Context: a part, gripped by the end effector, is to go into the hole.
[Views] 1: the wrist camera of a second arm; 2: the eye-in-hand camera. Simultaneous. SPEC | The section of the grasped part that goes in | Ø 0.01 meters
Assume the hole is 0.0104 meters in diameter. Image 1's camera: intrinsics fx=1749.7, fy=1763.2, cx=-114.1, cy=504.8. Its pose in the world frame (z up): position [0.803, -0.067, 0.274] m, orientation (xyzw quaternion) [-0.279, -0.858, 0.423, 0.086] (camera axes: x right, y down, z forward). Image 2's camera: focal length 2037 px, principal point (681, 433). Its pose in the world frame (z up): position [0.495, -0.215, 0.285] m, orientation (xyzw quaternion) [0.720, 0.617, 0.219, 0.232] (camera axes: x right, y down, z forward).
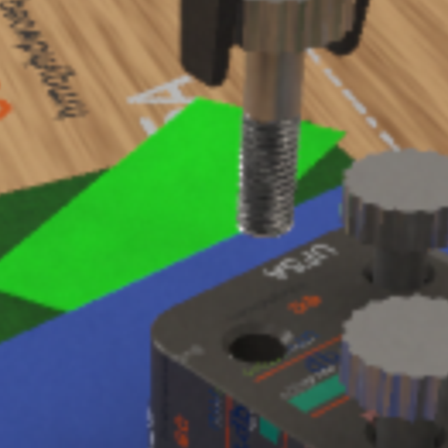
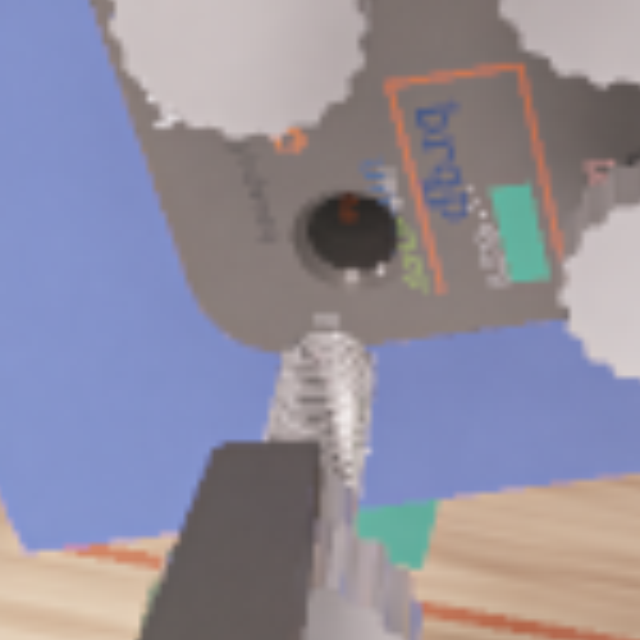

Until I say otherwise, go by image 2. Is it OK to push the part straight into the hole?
Yes. It's lined up and straight, so slide it straight in.

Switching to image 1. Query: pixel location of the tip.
(264, 224)

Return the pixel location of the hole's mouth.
(258, 342)

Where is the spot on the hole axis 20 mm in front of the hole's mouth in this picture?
(263, 248)

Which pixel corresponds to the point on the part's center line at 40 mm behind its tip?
(278, 7)

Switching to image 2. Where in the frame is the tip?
(328, 367)

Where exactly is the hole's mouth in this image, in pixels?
(352, 240)

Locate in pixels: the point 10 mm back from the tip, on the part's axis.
(318, 425)

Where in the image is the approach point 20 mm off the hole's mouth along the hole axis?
(333, 341)

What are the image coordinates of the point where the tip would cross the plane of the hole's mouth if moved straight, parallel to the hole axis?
(352, 240)

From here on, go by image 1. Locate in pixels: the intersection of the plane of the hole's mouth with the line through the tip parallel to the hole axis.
(258, 342)
